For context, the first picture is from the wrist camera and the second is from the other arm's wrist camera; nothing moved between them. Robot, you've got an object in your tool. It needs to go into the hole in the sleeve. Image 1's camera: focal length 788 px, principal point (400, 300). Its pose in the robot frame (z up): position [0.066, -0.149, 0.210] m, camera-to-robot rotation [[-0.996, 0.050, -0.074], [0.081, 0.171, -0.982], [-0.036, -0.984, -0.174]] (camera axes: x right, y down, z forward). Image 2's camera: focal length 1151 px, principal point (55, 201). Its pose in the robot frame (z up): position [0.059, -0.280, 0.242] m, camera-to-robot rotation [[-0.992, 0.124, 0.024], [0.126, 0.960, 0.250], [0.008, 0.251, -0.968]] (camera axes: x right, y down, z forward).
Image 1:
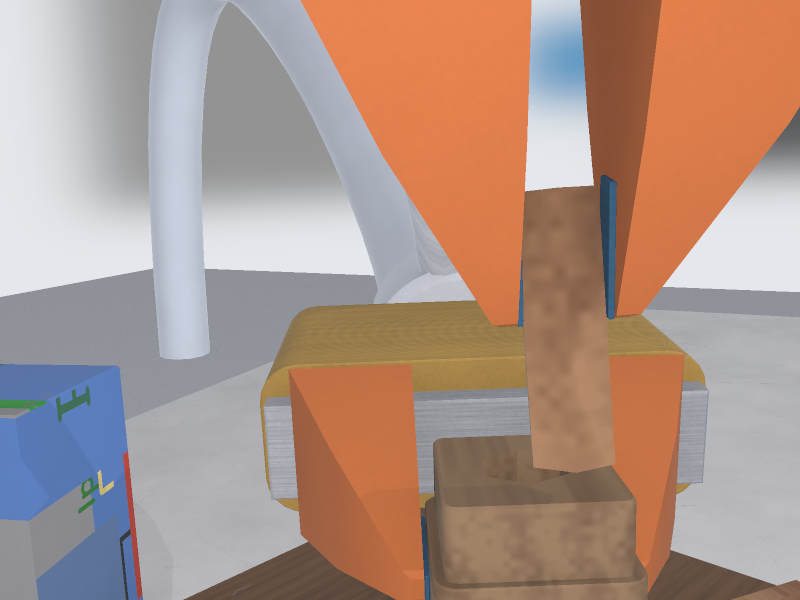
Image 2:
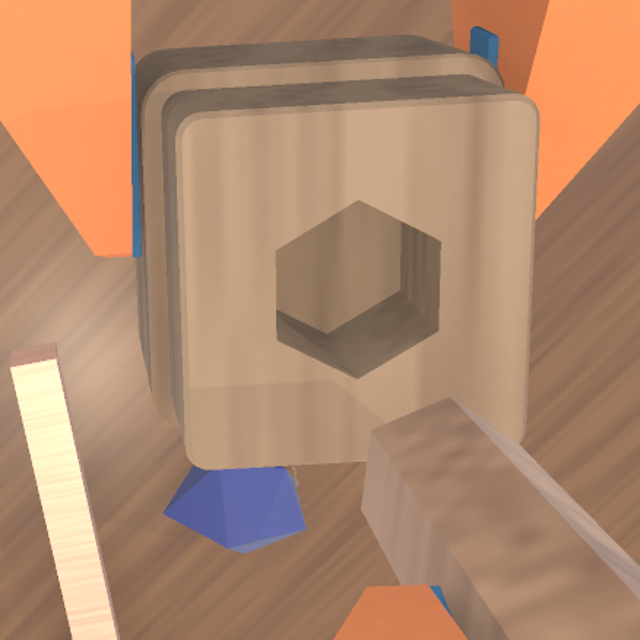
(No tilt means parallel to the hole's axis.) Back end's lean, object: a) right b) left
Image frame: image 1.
b
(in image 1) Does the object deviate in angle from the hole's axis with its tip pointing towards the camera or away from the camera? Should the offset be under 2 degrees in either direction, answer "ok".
towards
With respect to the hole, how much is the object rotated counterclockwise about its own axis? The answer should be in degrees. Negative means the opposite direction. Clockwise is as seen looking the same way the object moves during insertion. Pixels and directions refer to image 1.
-8
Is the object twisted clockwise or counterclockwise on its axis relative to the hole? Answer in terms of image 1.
clockwise
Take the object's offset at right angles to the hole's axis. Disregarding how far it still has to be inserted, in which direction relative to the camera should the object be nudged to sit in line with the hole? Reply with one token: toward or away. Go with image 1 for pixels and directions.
away
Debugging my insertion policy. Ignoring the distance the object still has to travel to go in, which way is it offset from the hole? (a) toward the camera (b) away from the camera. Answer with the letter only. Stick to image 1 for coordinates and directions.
a
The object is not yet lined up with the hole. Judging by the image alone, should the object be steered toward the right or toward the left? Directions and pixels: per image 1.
Toward the left
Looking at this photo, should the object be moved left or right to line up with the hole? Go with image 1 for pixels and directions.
It should be moved left.
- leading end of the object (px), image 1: (572, 459)
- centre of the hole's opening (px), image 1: (524, 465)
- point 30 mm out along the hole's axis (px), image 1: (522, 250)
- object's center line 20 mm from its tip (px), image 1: (561, 298)
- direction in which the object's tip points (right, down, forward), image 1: [0.08, 0.99, 0.07]
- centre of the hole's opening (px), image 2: (358, 291)
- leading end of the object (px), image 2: (438, 476)
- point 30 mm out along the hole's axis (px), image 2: (541, 512)
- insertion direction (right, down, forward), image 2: [-0.01, -0.24, 0.97]
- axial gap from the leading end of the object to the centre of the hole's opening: 5 mm
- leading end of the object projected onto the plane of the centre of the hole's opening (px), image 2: (414, 441)
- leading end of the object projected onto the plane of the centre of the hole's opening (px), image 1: (572, 499)
